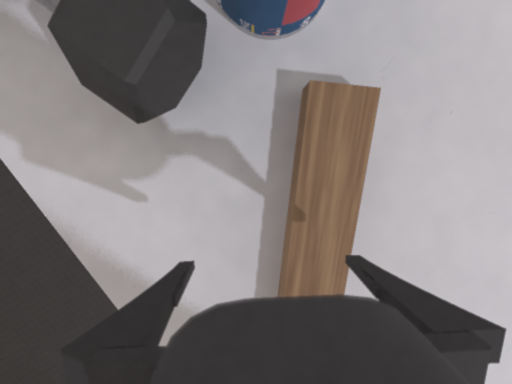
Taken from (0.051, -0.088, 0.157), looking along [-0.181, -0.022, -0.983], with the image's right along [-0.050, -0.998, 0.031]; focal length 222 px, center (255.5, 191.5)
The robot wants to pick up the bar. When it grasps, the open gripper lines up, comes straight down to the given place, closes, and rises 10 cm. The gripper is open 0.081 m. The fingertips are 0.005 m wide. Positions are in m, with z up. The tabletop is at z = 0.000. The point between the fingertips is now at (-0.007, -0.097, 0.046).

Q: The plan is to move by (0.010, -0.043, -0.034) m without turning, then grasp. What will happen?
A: It's held firmly, and lifts cleanly.

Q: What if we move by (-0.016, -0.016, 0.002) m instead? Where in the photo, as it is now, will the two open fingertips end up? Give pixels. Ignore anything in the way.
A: (227, 292) and (375, 286)

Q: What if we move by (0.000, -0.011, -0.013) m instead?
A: (219, 252) and (354, 247)

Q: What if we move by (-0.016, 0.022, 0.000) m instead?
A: (157, 294) and (305, 288)

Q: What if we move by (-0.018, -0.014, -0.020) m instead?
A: (226, 273) and (352, 268)

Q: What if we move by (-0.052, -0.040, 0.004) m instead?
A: (274, 350) and (416, 343)
